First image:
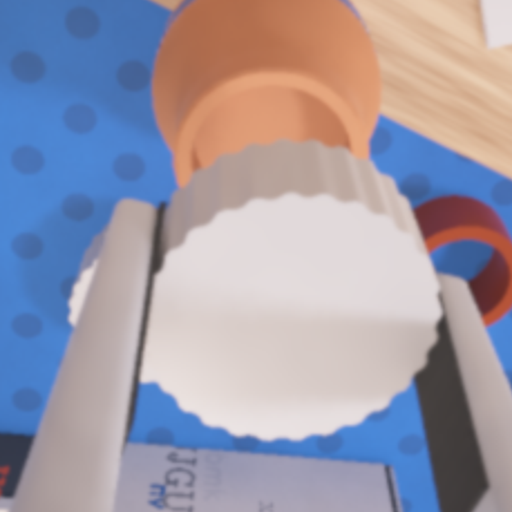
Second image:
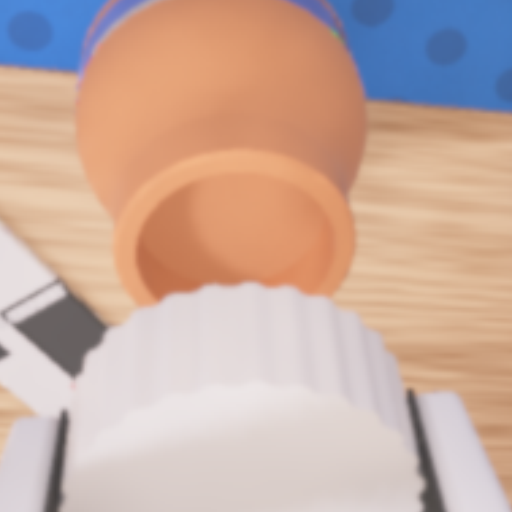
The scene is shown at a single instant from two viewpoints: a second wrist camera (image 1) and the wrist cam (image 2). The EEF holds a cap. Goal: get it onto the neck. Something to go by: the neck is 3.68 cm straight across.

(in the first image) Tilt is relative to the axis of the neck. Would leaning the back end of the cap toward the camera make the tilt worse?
No
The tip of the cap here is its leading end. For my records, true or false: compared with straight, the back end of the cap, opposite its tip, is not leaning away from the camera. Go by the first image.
False
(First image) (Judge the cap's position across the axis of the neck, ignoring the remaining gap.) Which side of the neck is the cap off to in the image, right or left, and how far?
Right, 1.3 mm
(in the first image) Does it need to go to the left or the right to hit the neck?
left
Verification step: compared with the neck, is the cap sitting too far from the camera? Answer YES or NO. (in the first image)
YES
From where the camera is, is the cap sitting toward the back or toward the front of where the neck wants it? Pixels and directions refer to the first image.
back
